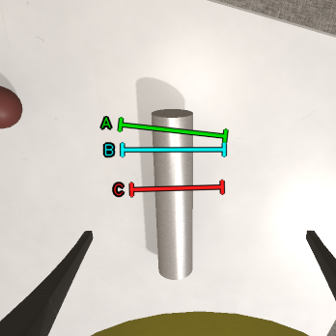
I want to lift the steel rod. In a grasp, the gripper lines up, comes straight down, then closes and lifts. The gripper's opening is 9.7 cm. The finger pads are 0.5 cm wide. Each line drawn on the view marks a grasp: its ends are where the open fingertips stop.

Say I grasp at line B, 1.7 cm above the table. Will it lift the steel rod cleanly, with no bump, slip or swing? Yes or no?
No
